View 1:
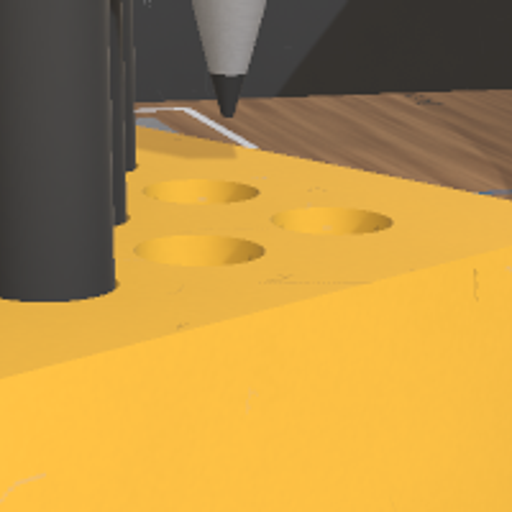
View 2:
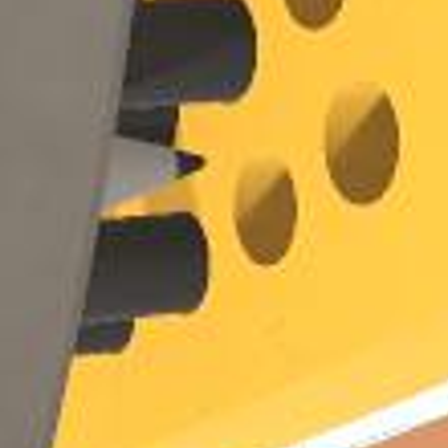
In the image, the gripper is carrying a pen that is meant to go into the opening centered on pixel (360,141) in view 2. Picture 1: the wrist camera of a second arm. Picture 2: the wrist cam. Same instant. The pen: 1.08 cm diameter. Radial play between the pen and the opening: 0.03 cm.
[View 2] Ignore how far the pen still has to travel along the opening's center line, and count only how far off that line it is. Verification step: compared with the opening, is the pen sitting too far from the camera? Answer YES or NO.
YES
